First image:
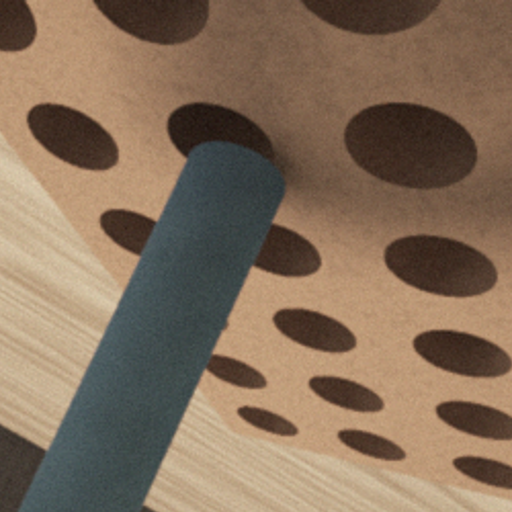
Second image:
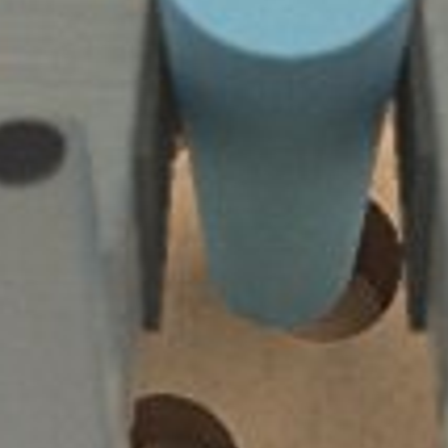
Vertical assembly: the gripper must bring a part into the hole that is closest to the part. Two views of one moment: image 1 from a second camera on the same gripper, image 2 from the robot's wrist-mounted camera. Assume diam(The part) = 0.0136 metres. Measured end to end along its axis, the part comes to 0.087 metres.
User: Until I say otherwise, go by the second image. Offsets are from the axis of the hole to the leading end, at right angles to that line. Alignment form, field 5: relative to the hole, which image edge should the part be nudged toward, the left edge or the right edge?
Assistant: Right edge
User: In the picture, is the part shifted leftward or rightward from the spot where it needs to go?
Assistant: It's shifted leftward.
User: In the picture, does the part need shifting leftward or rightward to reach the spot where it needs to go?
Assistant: It needs shifting rightward.
